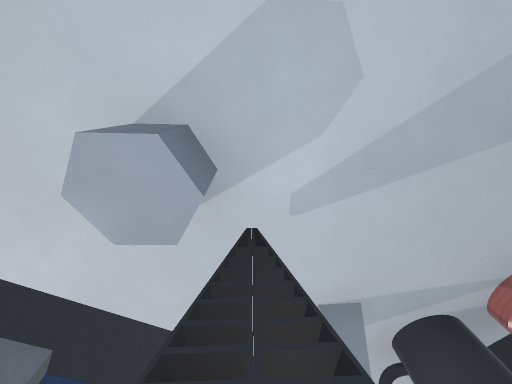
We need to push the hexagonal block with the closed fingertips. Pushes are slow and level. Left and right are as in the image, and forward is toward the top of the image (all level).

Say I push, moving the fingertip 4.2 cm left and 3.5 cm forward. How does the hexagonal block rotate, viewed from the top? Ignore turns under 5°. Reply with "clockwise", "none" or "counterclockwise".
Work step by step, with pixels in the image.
The push goes from [251, 238] to [179, 191].
In the image, it goes mostly left.
The center of mass is at [153, 180]. Projected to the push's height, it's at [157, 177].
The push's line passes through the center of mass.
Pushing left, through the center of mass, slides it with almost no turn.
Answer: none

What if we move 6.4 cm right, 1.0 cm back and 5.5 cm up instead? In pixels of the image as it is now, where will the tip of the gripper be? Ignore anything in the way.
[400, 332]

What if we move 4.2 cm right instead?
[314, 236]

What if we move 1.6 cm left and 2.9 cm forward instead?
[225, 199]

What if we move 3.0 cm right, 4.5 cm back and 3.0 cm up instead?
[300, 325]
